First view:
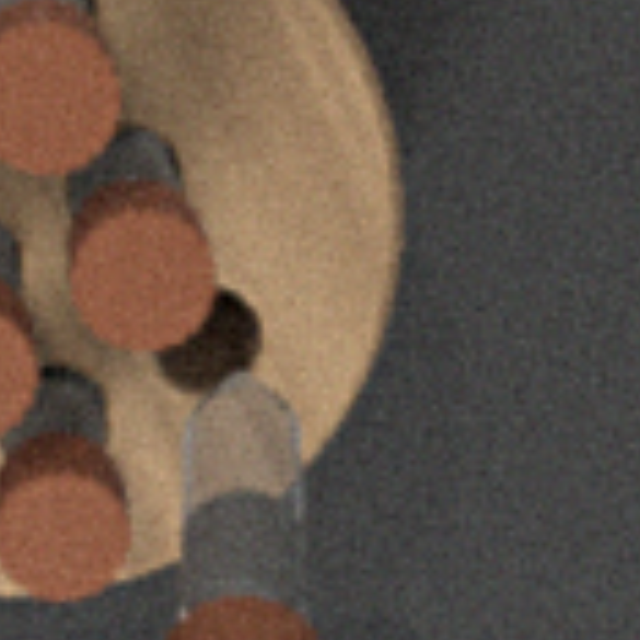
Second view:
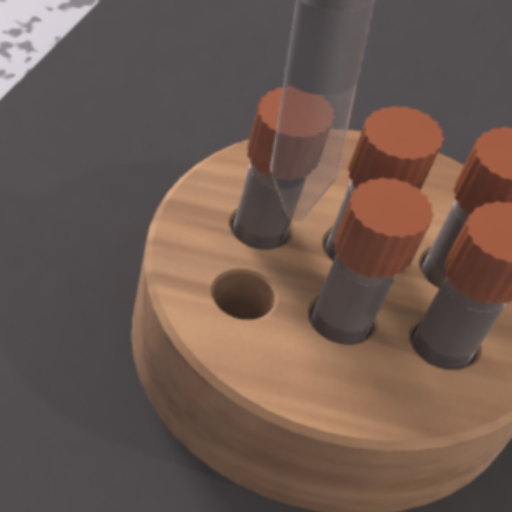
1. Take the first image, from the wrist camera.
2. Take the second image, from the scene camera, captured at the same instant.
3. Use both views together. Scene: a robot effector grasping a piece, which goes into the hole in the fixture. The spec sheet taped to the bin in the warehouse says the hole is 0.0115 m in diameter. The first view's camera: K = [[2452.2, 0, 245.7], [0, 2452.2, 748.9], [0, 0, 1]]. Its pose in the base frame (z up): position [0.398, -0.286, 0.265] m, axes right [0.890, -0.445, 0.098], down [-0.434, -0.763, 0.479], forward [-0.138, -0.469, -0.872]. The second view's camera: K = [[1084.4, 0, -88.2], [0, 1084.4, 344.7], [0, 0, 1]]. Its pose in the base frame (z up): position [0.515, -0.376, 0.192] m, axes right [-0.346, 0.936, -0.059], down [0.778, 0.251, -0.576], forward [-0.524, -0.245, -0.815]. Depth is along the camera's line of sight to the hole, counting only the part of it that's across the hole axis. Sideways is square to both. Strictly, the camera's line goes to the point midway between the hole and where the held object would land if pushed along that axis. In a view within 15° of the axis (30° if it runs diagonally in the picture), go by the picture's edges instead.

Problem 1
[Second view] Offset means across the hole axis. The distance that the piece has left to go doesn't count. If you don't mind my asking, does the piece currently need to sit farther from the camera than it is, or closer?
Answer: farther
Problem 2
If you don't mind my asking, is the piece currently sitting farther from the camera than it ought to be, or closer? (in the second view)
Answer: closer
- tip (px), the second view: [295, 216]
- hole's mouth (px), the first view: [207, 340]
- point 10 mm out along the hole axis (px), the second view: [254, 260]
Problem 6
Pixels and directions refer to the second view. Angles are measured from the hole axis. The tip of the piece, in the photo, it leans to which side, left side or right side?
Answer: right
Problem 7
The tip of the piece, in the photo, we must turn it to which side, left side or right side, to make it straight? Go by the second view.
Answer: left
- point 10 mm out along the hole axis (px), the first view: [216, 374]
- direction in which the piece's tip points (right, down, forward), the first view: [0.00, -0.62, 0.79]
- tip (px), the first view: [243, 383]
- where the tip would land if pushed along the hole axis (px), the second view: [263, 312]
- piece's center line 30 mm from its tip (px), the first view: [242, 566]
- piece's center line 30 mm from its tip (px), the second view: [324, 55]
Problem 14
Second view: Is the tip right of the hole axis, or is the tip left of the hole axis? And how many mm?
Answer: right, 4 mm
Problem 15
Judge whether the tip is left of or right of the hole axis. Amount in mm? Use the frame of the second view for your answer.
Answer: right, 4 mm
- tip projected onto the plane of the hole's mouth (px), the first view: [217, 292]
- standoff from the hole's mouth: 27 mm
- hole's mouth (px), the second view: [244, 294]
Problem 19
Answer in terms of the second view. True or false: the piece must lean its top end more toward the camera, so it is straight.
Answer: True
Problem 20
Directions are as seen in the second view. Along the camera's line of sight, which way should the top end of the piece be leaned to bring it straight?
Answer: Toward the camera
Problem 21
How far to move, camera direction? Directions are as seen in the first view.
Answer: 5 mm away from the camera.
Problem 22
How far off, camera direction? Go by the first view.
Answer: 5 mm too close to the camera.
